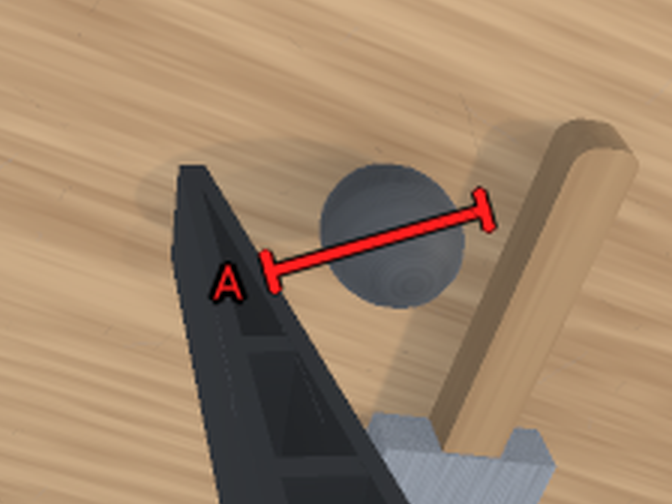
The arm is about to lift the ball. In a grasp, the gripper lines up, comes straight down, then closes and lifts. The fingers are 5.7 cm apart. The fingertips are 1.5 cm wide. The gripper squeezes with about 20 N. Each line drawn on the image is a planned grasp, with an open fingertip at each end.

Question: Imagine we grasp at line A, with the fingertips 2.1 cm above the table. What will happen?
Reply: It's held firmly, and lifts cleanly.
